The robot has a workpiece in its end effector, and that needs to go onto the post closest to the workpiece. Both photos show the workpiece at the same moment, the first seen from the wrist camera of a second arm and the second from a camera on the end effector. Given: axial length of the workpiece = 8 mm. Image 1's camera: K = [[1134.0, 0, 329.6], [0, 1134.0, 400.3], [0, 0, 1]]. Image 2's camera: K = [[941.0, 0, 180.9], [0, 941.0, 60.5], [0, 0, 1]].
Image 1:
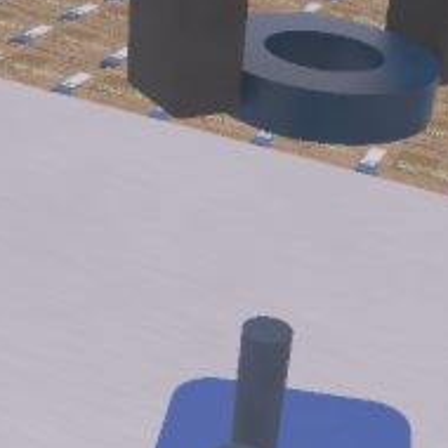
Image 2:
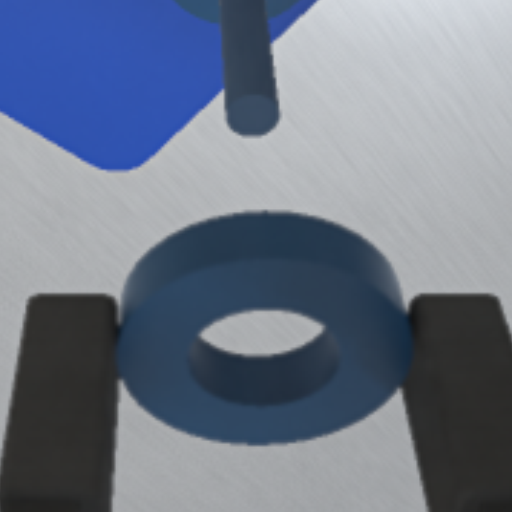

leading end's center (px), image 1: (317, 99)
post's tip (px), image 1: (267, 329)
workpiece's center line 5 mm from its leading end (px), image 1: (322, 67)
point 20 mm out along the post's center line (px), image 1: (280, 225)
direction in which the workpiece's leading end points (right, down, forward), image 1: [-0.14, 0.81, 0.56]
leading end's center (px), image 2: (260, 309)
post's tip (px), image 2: (252, 116)
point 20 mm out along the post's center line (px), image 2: (260, 202)
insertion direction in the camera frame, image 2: [0.00, -0.58, 0.81]
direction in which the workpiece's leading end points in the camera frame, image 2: [0.01, -0.58, 0.81]
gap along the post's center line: 42.3 mm
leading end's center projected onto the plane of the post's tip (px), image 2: (242, 100)
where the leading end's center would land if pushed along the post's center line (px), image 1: (286, 337)
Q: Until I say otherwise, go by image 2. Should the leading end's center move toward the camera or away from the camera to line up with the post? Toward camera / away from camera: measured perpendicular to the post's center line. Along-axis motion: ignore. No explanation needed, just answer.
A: away
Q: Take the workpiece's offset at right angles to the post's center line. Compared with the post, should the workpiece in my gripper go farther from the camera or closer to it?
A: It should go farther from the camera.
